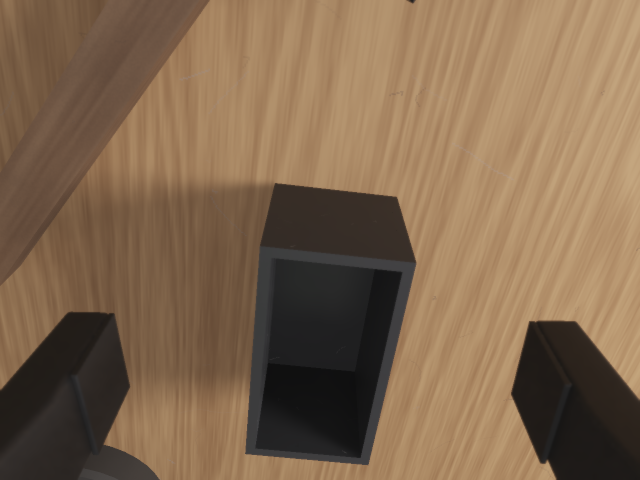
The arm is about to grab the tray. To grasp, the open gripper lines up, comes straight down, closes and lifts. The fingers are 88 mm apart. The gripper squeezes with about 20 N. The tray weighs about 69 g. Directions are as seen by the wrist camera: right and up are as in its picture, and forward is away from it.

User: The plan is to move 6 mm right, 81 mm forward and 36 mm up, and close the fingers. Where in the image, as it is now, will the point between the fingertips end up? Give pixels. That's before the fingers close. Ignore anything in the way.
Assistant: [336, 212]

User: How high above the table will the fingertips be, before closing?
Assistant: 27 mm

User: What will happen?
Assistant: It's held firmly, and lifts cleanly.
